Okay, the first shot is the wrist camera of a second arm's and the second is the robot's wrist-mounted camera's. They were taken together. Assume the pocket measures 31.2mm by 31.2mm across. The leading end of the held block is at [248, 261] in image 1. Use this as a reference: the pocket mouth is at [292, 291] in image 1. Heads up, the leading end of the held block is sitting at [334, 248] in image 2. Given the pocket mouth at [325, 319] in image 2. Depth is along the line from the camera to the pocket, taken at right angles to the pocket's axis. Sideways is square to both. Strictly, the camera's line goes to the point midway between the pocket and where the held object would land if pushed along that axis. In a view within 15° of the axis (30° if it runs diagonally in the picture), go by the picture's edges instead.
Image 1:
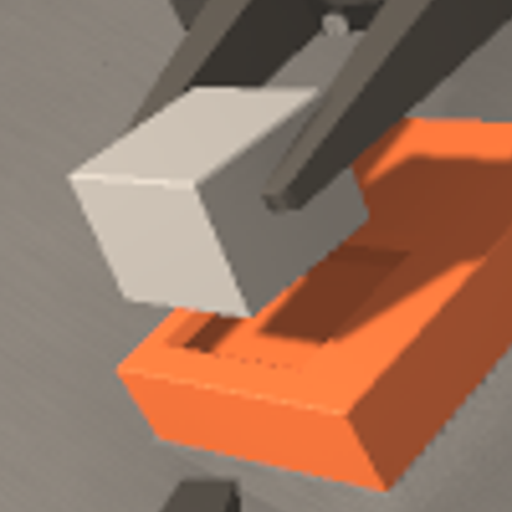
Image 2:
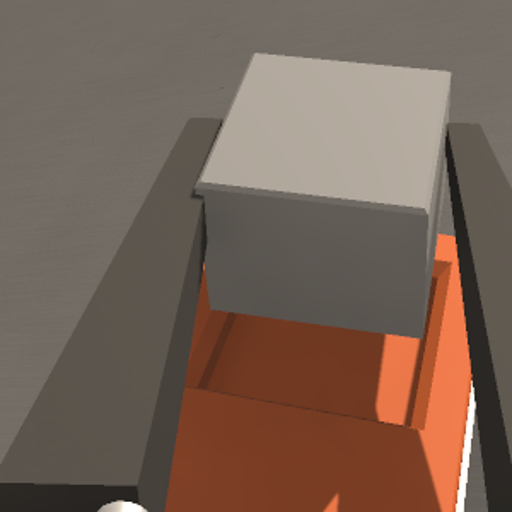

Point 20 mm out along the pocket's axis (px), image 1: [242, 198]
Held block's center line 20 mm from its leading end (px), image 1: [205, 157]
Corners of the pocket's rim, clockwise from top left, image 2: [255, 240], [438, 268], [411, 416], [196, 377]
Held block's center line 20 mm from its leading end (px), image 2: [332, 148]
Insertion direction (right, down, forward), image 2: [-0.01, 0.88, 0.48]
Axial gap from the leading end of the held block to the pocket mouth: 10.2 mm
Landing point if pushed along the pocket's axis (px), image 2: [333, 298]
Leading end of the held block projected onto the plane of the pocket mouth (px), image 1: [274, 308]
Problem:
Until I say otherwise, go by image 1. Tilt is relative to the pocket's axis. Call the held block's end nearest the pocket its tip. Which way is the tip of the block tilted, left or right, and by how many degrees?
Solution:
Left, 6 degrees
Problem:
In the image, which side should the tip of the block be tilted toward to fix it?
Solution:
Right
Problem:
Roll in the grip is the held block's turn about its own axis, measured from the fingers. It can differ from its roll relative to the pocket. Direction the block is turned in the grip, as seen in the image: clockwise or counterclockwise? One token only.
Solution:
clockwise
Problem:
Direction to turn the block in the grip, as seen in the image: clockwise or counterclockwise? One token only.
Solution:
counterclockwise
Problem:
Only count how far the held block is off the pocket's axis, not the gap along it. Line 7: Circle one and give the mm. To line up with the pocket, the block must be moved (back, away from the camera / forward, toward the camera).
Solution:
Back, away from the camera, 2.3 mm
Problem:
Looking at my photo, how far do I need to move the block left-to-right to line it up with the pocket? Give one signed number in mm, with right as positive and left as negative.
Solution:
+4.1 mm
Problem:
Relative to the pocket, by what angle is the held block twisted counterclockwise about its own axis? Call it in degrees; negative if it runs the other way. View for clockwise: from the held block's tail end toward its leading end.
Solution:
1
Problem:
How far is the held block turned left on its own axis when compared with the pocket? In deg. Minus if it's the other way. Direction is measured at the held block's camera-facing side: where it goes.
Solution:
-1
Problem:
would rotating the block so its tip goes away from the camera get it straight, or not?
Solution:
yes
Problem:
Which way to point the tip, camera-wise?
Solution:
Away from the camera.
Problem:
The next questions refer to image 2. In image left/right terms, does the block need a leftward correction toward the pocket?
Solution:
Yes
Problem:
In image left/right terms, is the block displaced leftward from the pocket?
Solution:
No
